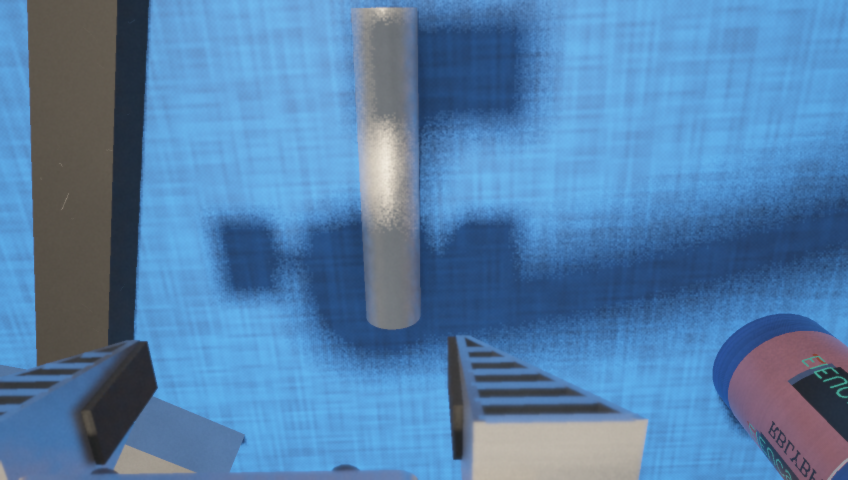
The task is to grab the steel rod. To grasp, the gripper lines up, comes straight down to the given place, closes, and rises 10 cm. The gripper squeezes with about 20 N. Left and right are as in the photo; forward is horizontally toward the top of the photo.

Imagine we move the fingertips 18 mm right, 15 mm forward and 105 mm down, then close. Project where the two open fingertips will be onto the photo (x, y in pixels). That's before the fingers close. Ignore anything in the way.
(308, 176) and (481, 174)

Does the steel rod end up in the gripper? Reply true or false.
true
